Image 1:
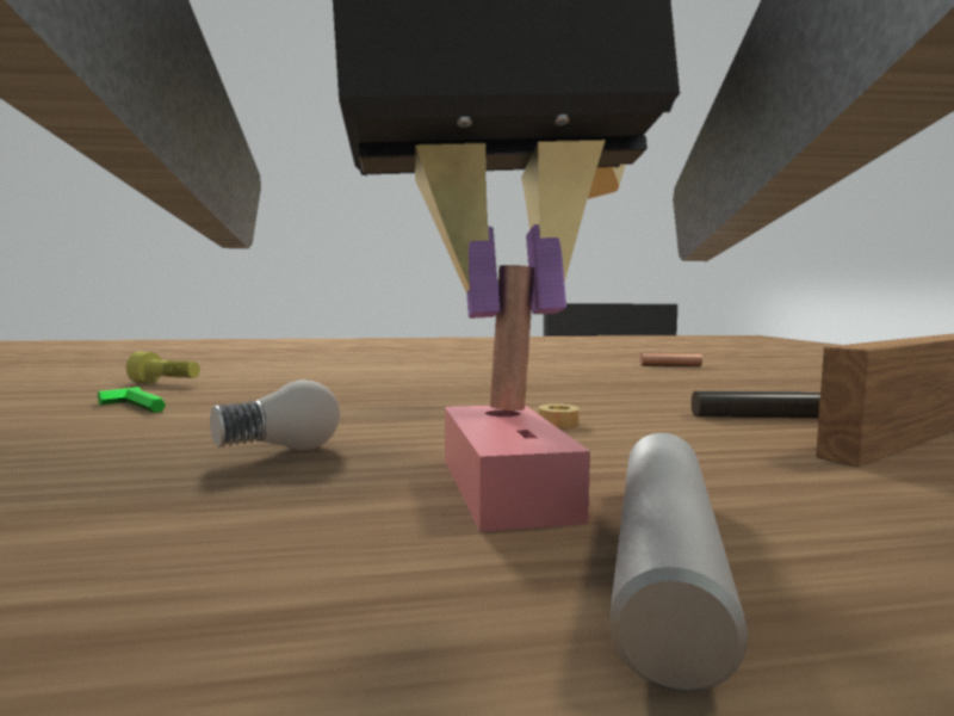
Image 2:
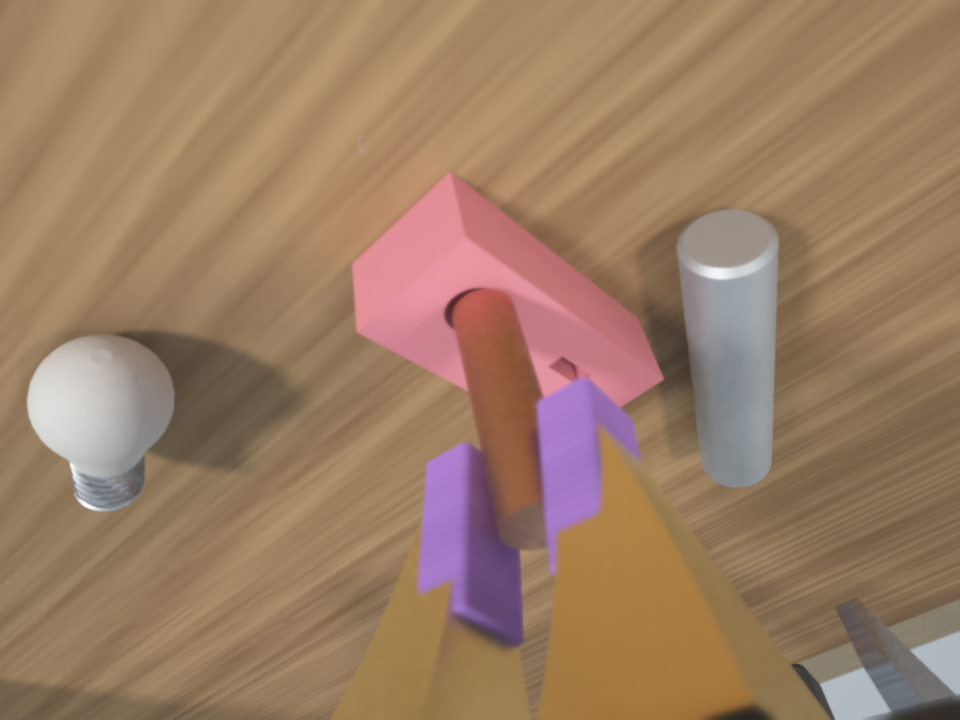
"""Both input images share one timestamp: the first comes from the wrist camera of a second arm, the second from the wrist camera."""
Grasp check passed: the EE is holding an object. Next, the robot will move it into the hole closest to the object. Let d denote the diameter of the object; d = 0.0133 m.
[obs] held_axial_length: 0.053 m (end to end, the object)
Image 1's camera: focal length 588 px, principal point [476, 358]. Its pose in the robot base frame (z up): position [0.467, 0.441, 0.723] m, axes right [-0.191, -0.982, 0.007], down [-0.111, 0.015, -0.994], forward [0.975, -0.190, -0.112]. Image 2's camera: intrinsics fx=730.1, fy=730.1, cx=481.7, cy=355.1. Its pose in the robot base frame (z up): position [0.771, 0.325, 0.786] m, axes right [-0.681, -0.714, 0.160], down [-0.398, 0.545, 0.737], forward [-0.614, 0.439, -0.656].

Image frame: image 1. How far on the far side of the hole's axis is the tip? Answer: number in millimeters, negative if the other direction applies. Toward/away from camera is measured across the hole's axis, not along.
0.2
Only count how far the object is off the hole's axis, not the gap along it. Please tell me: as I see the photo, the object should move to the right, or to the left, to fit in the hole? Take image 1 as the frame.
To the left
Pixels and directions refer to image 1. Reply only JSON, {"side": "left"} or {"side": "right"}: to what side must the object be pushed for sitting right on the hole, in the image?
{"side": "left"}
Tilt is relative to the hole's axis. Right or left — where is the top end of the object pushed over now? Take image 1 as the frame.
It is pushed over to the right.
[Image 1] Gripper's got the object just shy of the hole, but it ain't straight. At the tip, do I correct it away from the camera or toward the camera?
Away
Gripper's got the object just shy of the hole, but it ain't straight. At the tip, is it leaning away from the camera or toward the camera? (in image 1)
Toward
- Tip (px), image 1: [507, 407]
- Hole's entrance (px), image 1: [502, 413]
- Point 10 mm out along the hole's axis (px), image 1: [503, 387]
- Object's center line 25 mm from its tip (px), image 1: [511, 341]
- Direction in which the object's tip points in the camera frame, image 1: [-0.06, 1.00, 0.04]
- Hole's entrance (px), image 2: [475, 311]
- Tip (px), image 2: [483, 314]
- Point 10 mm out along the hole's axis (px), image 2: [483, 345]
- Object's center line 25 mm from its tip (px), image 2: [506, 399]
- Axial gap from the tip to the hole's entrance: 2.1 mm
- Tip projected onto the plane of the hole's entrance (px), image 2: [482, 307]
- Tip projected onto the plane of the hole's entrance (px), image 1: [507, 413]
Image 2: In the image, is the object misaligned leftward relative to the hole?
No
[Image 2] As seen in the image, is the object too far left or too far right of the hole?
Too far right
